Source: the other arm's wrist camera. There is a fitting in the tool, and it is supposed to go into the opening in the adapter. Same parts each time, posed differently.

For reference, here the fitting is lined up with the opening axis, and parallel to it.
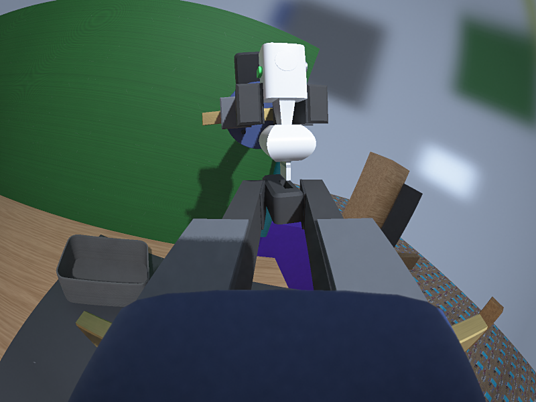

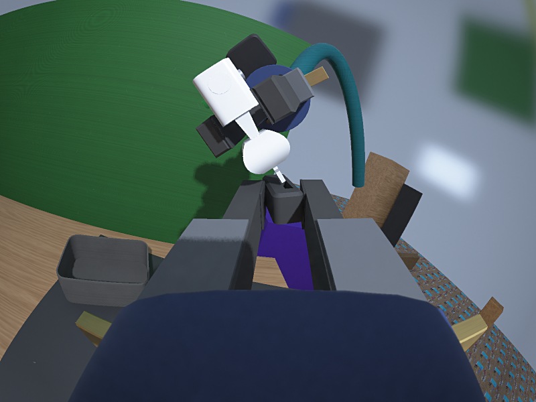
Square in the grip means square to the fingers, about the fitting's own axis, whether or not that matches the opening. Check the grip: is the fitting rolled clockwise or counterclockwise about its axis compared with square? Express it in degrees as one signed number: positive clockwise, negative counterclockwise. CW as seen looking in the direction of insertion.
-22.3

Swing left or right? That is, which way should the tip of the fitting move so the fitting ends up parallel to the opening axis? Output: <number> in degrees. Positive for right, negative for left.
-28.6
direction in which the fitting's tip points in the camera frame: [0.52, 0.76, 0.38]
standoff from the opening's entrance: 0.0023 m

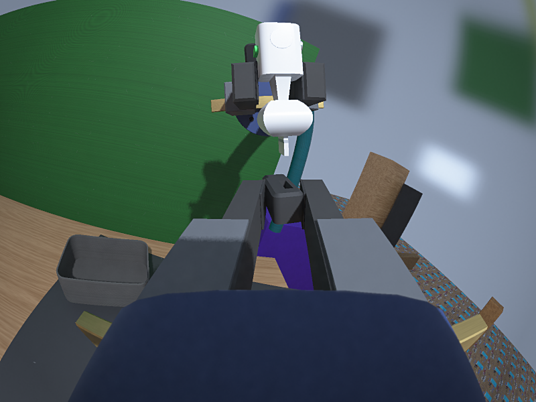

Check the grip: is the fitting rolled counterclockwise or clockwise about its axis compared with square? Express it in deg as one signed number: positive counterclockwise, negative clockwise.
4.9

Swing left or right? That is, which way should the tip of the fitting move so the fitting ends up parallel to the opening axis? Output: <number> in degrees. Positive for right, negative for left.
-0.9
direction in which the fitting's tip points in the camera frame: [0.06, 0.93, 0.37]
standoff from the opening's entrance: 0.0166 m

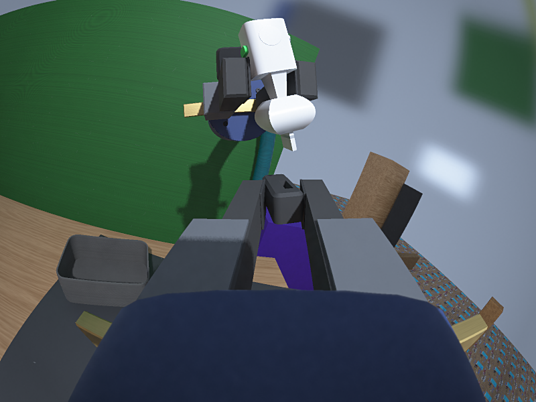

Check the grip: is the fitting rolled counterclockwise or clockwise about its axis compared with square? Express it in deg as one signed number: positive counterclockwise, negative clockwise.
0.3

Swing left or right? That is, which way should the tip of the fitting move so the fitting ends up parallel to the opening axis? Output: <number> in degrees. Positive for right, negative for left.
-10.3
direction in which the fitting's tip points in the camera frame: [0.23, 0.87, 0.44]
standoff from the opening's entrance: 0.0192 m

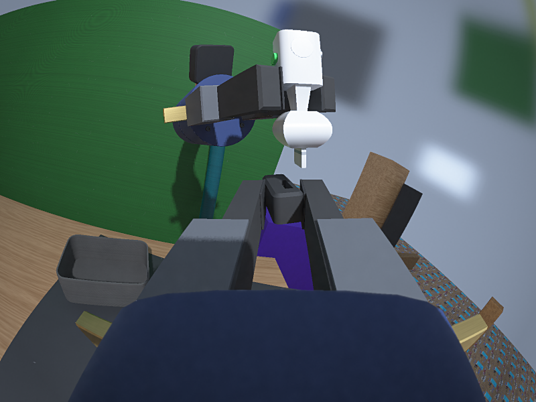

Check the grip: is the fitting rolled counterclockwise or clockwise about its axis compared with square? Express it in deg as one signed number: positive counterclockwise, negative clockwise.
-25.4

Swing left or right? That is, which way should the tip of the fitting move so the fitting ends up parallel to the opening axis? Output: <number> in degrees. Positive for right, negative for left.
0.0
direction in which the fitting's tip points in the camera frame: [0.04, 0.94, 0.35]
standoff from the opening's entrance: 0.0106 m

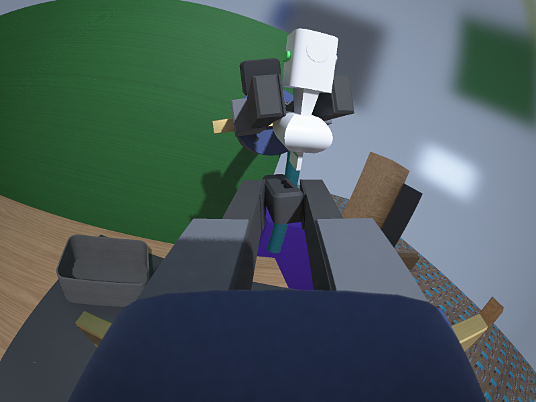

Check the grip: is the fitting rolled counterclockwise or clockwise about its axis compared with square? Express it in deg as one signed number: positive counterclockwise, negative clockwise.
-1.4

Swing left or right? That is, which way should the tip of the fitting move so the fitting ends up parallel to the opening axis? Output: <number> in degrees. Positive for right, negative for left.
8.9
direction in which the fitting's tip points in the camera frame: [-0.10, 0.87, 0.49]
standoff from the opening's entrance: 0.0100 m

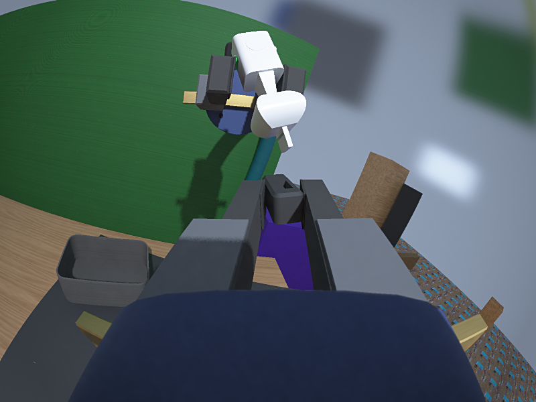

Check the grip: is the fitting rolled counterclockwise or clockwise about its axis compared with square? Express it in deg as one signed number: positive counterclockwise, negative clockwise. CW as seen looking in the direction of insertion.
-5.0

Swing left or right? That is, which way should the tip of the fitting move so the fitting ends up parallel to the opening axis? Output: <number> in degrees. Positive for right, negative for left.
-16.0
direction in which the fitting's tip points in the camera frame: [0.30, 0.95, 0.07]
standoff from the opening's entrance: 0.0197 m

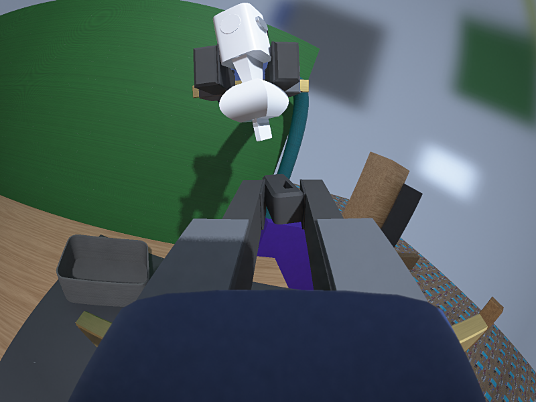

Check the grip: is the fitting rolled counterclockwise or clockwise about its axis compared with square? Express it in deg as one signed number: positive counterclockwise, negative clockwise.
-25.2

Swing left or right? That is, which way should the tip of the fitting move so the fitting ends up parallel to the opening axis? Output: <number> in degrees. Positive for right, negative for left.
-9.1
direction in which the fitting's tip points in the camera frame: [0.20, 0.93, 0.31]
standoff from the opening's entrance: 0.0256 m
